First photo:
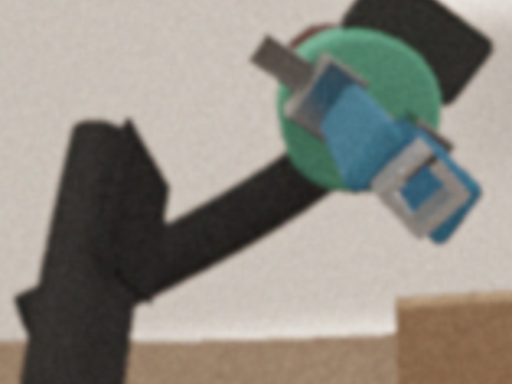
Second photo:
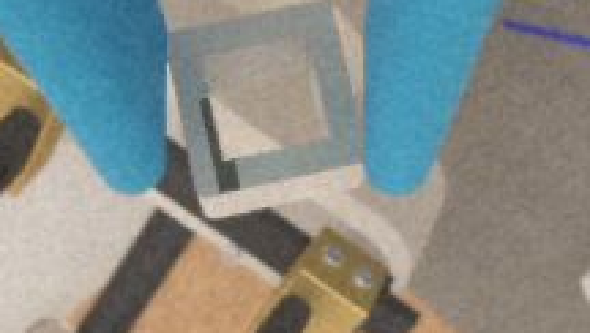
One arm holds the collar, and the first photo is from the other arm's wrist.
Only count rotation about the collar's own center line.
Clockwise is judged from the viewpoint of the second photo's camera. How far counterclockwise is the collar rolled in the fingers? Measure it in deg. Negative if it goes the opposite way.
13

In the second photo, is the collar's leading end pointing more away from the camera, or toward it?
away

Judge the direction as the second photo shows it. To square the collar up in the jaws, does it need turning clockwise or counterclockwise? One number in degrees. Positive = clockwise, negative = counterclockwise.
13

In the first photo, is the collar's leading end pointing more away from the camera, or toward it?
toward

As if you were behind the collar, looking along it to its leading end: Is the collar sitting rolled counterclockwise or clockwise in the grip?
counterclockwise
